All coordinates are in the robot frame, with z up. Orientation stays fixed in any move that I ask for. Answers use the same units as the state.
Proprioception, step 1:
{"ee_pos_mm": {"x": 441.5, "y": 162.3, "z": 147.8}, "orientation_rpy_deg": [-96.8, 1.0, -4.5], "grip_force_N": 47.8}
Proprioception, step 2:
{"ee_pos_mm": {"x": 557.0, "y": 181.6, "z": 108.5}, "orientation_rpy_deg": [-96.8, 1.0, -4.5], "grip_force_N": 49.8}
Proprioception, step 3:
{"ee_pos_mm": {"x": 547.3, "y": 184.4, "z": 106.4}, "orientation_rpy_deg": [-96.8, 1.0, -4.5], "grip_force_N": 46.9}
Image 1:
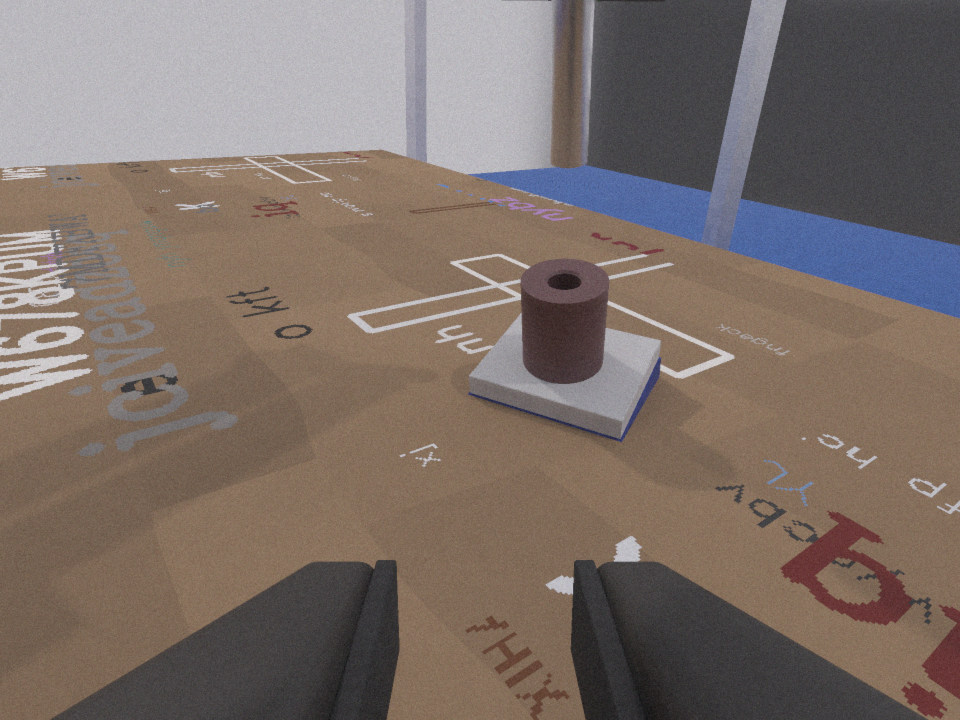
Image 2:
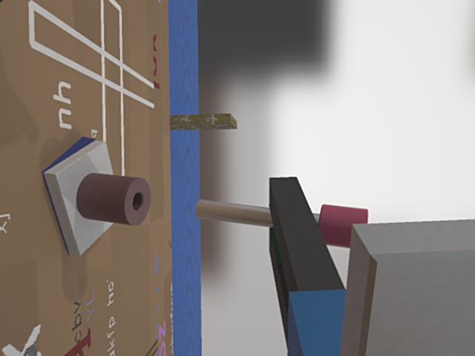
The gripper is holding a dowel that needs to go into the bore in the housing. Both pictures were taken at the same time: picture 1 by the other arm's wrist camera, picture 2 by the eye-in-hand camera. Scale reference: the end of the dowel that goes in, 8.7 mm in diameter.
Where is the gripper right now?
{"x": 547.3, "y": 184.4, "z": 106.4}

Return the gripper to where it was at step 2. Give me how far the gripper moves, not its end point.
{"x": 9.7, "y": -2.8, "z": 2.1}

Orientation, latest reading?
[-96.8, 1.0, -4.5]
